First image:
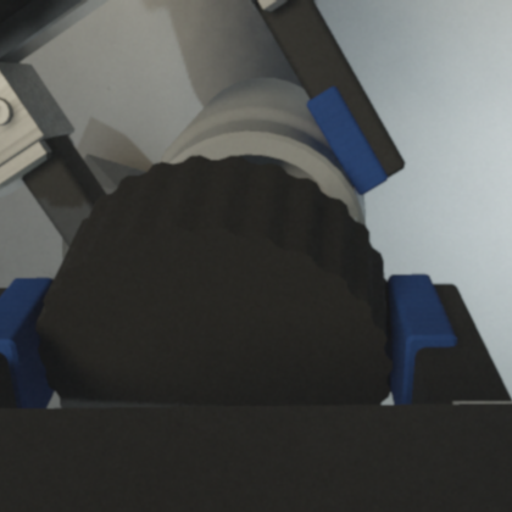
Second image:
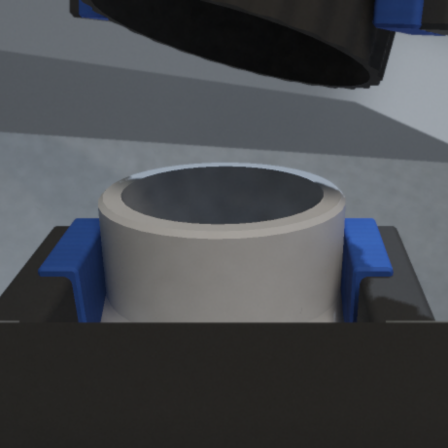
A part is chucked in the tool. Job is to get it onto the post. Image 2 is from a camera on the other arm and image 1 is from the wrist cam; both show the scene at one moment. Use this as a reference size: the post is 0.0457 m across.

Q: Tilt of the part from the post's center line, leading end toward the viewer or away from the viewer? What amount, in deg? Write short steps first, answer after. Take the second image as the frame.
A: If it were straight, the part would be seen about 87° from end-on
It's seen about 100° from end-on
Its tail end leans 100 - 87 = 13° away from the viewer, so its leading end points toward the viewer
Answer: 13 deg toward
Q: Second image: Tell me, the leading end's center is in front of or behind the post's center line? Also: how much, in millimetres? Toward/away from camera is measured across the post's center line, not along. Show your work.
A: The second image: leading end at x=233, y=44, post at x=223, y=190
The first image: leading end at x=229, y=295, post at x=251, y=250
Let g be the gap along the axis, d the offset away from the second image's camera, and s the offset to the right in the second image
s ≈ 2.1 mm
In the second image it looks 24.7 mm out along the axis: 0.96 g + 0.28 d = 24.7
In the first image it looks -2.6 mm across the axis (right is positive): 0.7 d - 0.71 s = -2.6
Solving: g = 26.2 mm, d = -1.6 mm
Answer: 1.6 mm in front
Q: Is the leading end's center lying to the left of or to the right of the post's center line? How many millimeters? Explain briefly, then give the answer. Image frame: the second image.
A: Leading end at x=233, y=44, post at x=223, y=190
Gap along the axis ≈ 26.2 mm
Pushed straight on, it lands at x=234, y=193
Its miss has a component of 11.3 px to the right
Scale that way ≈ 5.38 px/mm
Offset = 11.3 / 5.38 = 2.1 mm
Answer: 2.1 mm right
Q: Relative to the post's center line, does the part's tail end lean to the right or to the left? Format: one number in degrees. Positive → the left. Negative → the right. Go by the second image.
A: -15
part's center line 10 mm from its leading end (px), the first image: x=220, y=337
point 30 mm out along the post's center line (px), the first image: x=244, y=303
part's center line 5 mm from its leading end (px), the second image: x=240, y=14
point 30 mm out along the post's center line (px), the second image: x=220, y=20
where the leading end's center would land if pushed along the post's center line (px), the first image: x=238, y=250
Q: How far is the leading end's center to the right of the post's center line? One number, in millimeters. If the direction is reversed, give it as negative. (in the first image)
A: -2.6
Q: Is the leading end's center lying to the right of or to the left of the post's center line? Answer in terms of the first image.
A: left
